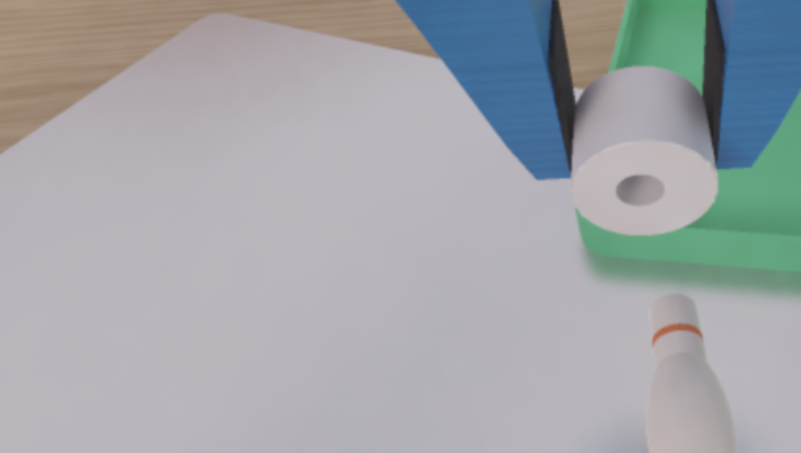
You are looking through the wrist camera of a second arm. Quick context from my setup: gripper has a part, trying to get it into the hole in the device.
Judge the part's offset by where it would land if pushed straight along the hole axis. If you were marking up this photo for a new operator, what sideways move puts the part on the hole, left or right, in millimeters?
Left, 4 mm
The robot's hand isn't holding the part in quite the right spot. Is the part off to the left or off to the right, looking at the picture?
It's off to the right.
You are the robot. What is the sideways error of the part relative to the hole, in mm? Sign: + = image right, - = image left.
+4 mm
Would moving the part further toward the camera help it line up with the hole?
Yes
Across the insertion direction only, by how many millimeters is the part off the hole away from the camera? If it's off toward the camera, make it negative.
+10 mm
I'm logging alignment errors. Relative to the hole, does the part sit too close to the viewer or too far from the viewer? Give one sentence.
It sits too far from the viewer.
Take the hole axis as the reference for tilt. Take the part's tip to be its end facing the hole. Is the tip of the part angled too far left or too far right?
Too far left
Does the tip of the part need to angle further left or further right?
Further right
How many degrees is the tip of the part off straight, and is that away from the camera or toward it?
8.4°, away from the camera
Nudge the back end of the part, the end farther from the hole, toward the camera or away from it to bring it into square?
Away from it
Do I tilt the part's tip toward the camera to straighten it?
Yes.
